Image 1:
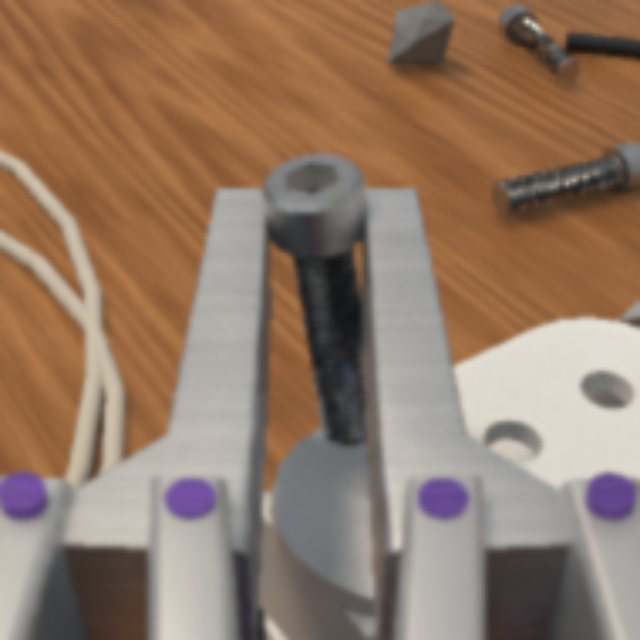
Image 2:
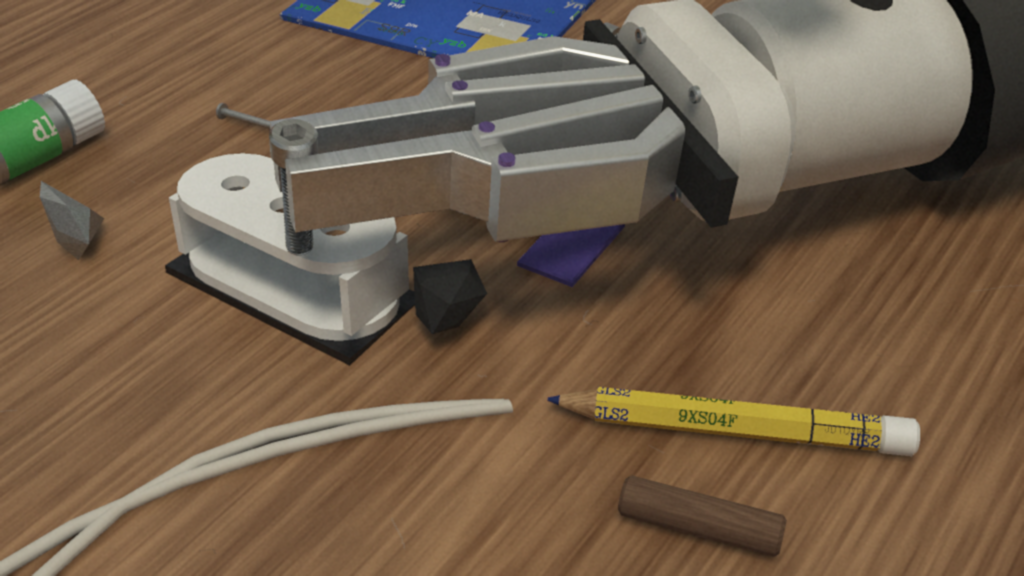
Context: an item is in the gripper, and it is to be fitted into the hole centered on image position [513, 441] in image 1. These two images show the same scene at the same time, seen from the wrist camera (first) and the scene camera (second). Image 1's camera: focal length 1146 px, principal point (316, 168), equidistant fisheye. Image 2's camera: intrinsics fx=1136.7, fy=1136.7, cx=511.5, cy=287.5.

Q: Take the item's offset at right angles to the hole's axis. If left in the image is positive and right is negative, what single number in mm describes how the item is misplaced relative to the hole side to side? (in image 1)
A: +23 mm

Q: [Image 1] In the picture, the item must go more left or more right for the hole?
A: More right

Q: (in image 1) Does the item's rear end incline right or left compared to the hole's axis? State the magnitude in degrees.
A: left, 11°

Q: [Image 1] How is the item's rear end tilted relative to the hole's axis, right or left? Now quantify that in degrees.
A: left, 11°

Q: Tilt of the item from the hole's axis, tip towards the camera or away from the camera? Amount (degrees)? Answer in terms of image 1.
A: away, 2°

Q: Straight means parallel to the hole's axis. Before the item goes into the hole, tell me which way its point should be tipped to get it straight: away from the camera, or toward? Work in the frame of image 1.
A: Toward
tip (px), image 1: (350, 429)
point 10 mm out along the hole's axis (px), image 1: (526, 390)
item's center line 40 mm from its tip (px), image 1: (314, 195)
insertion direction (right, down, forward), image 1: [-0.07, 0.85, 0.53]
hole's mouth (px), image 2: (284, 204)
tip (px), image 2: (299, 246)
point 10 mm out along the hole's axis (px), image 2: (280, 176)
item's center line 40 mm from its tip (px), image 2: (293, 140)
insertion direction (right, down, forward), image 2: [-0.03, 0.79, 0.61]
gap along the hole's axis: 1 mm
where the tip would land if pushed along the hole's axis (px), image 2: (299, 248)
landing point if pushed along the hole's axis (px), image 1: (349, 433)
